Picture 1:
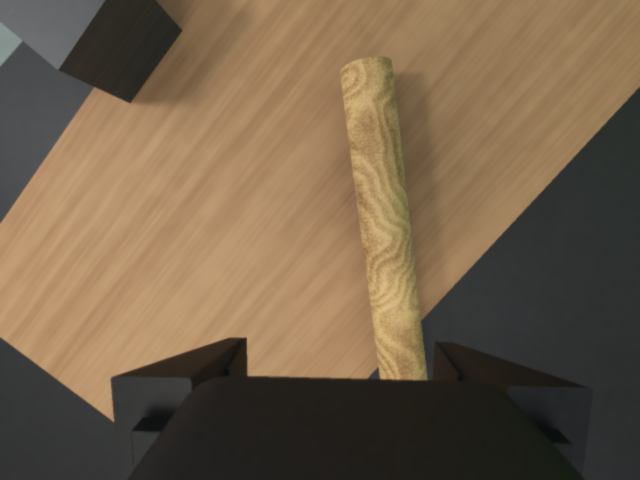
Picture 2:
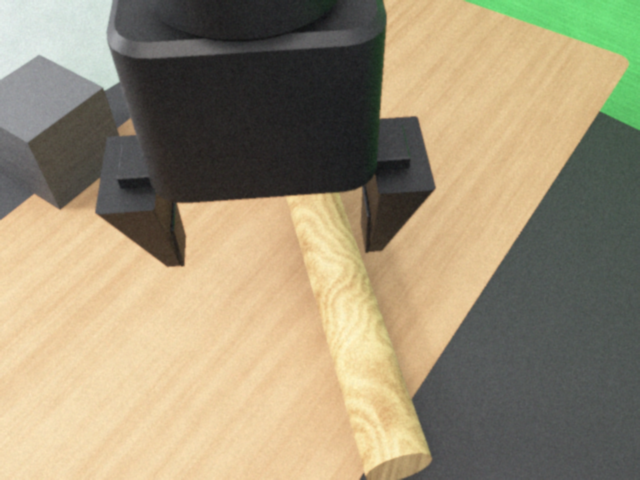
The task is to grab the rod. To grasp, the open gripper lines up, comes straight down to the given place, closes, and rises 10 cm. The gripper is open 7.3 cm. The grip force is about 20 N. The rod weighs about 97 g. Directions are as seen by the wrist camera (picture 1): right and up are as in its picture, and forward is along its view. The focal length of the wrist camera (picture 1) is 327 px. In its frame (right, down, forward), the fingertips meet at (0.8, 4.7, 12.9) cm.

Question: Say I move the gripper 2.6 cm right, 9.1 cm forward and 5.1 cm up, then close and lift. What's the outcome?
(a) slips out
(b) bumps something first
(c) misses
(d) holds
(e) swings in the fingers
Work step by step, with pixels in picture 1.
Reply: Open fingertips: (316, 233) and (425, 234)
Their height above the table: 0.8 cm
Way in: clear.
The fingers overlap it by 2.3 cm from their tips.
Width at the pads: 3.3 cm
Once gripped, the pads press on it about 5° from head-on.
Weight: about 97 g
Center of mass: (386, 236), 0.1 cm horizontally from the middle of where it's gripped
The pads can hold that.
Answer: d
